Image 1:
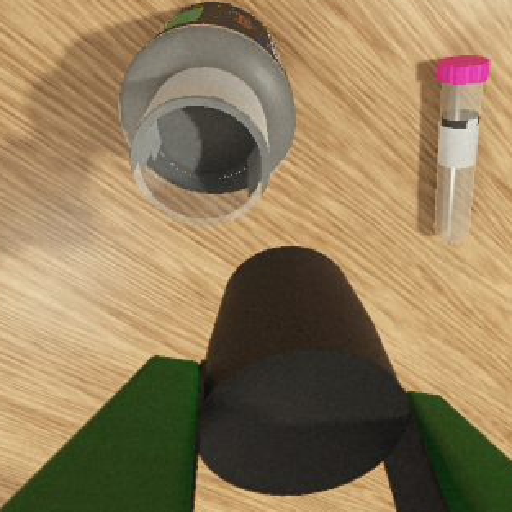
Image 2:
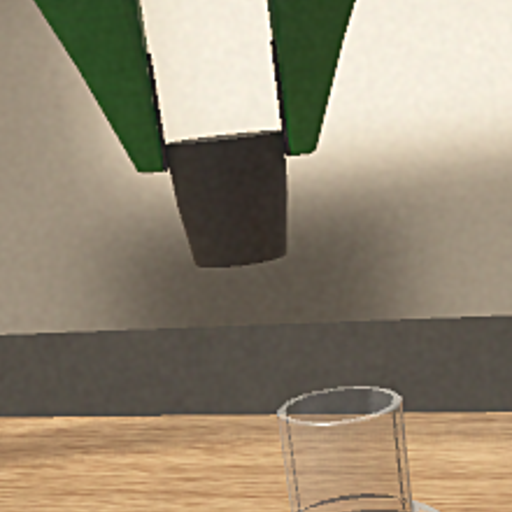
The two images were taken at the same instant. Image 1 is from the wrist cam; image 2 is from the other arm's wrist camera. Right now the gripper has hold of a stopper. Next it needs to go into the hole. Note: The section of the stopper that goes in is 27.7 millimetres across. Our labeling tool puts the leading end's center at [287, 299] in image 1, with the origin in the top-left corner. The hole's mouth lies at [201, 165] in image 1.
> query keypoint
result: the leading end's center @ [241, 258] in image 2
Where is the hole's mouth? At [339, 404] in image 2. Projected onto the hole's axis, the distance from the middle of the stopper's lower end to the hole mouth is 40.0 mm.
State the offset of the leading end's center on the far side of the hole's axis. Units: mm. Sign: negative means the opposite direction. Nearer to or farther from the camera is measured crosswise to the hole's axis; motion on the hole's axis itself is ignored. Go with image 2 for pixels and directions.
5.0
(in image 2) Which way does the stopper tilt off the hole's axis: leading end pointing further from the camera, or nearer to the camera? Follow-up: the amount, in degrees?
0°
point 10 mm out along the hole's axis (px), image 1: [198, 182]
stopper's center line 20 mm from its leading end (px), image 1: [297, 377]
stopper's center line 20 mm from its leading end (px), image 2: [230, 178]
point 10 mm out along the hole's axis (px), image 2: [334, 367]
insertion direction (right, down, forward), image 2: [0.11, 0.95, 0.30]
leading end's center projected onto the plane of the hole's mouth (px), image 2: [263, 409]
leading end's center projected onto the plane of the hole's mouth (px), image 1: [275, 206]
